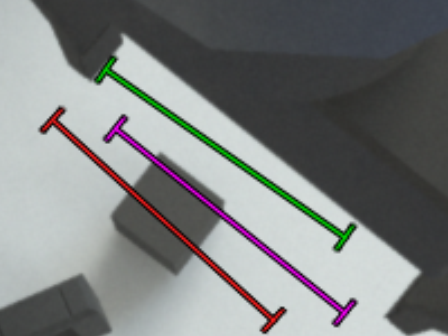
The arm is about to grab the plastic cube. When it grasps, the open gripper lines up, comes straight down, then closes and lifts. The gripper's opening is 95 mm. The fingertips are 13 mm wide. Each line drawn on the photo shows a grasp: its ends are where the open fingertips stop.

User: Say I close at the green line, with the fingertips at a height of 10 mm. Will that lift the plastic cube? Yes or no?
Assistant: No
